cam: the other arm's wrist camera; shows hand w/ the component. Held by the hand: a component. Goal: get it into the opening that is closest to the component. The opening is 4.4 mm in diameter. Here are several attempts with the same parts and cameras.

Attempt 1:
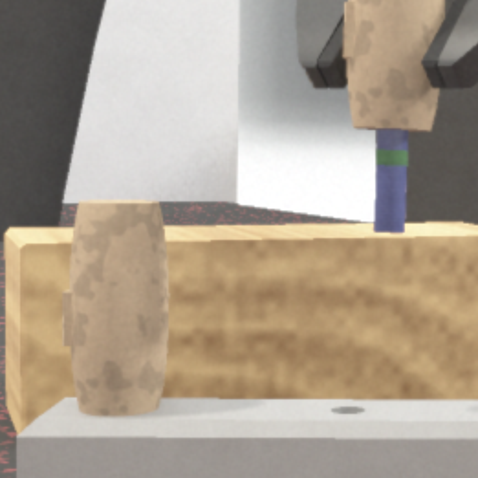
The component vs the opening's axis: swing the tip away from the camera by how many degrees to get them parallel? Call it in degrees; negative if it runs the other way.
1.8
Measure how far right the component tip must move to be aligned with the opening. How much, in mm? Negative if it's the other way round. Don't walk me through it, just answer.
-4.7
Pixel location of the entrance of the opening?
[348, 410]
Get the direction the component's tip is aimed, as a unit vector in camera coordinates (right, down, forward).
[-0.04, 1.00, 0.03]

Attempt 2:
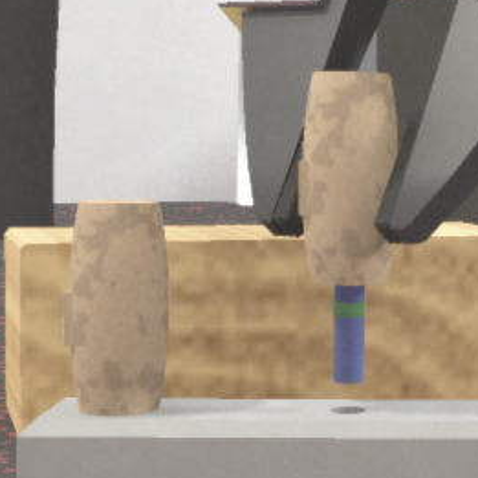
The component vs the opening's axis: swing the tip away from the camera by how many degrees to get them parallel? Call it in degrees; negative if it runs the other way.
0.0
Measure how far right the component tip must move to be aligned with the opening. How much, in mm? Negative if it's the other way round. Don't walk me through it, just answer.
0.0
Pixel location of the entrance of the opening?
[348, 410]
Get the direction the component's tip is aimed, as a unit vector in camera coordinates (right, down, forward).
[-0.02, 1.00, 0.07]

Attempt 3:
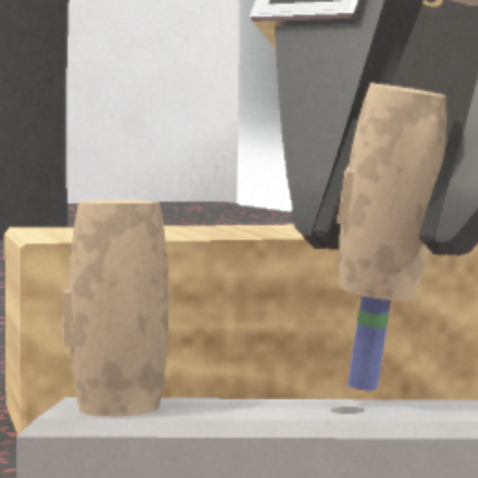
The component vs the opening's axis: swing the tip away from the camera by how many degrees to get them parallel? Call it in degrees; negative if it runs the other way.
-4.6
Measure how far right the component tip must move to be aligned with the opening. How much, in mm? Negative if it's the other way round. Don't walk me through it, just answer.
-1.8
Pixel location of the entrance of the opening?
[348, 410]
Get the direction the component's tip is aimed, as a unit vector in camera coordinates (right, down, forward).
[-0.16, 0.98, 0.13]

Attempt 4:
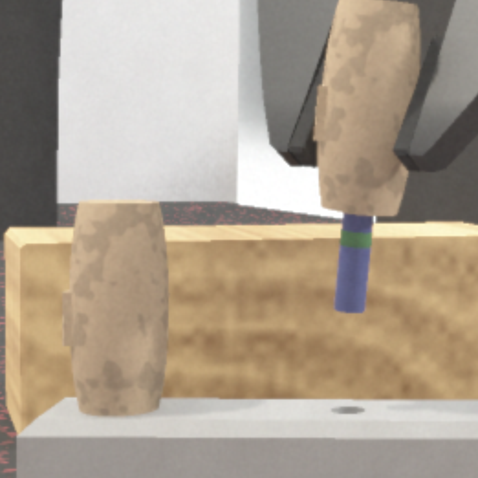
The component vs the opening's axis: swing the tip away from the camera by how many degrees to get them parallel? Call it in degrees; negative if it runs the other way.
-3.0
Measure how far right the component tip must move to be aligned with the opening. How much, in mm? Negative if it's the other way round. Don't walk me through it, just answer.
0.0
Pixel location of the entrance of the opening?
[348, 410]
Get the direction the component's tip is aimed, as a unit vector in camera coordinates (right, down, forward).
[-0.11, 0.99, 0.11]
